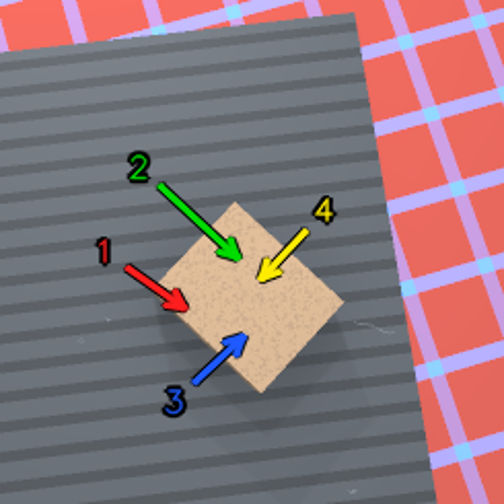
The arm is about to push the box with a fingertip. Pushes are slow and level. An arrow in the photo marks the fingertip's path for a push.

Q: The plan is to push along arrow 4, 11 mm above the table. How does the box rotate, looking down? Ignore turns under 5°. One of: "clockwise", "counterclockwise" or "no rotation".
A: no rotation
